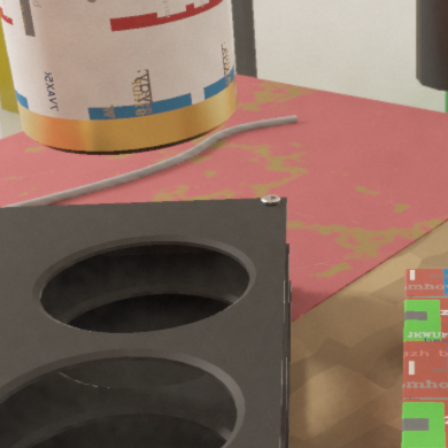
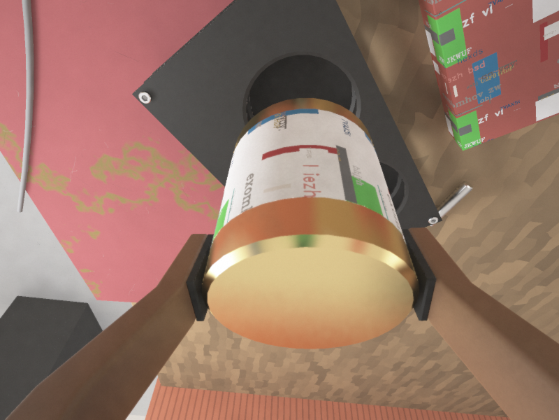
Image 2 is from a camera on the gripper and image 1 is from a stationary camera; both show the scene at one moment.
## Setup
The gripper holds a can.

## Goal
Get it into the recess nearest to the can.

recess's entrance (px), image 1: (145, 279)
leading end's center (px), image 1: (131, 117)
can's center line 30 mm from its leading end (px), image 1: (117, 13)
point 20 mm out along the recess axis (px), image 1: (138, 219)
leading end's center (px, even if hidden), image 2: (302, 161)
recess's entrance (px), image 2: (300, 114)
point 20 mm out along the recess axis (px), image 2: (301, 131)
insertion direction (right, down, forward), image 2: [0.04, -0.67, 0.74]
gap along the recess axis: 51 mm
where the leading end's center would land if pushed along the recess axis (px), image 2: (300, 111)
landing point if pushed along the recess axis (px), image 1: (149, 277)
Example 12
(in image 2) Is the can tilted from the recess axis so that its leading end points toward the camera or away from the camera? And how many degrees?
toward, 3°
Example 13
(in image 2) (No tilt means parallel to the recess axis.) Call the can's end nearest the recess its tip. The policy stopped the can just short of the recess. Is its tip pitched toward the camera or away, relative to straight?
Its tip is pitched toward the camera.
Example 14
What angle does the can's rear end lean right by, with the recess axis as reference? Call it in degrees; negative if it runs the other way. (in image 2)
0
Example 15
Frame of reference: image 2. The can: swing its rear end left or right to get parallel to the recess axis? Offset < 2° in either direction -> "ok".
ok
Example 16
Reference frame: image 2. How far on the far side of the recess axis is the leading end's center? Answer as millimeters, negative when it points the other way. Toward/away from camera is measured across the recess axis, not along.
-2
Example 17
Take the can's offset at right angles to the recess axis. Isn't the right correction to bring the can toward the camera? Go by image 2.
No
